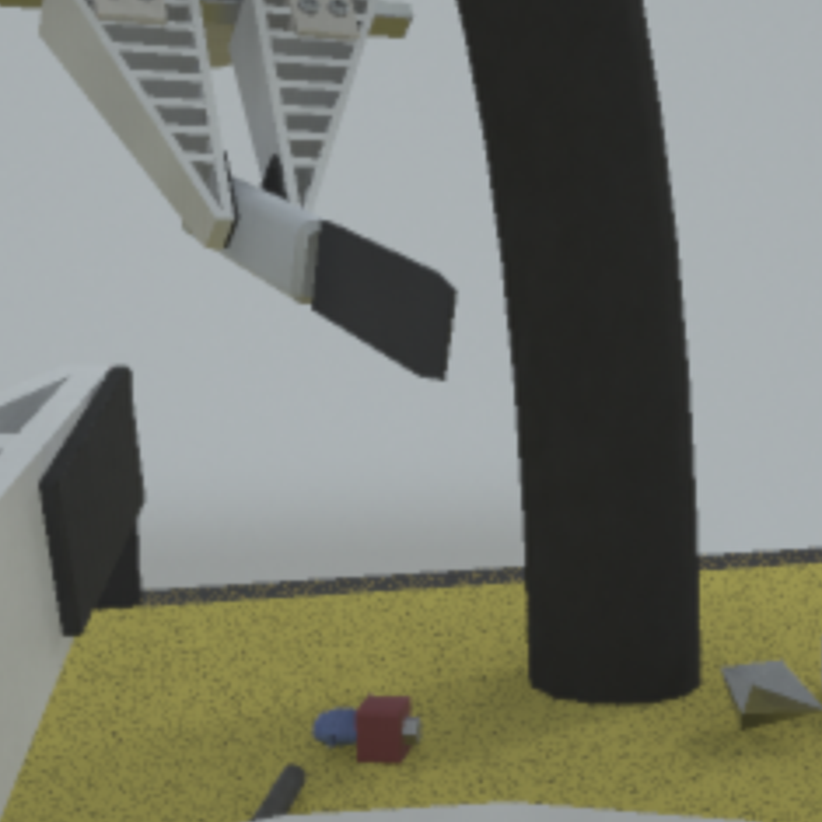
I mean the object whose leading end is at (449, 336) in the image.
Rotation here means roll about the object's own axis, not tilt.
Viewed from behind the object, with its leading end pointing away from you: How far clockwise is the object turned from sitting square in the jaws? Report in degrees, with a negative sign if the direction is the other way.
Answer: -1.7
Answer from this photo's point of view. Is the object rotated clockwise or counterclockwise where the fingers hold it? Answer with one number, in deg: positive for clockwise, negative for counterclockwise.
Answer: 1.7
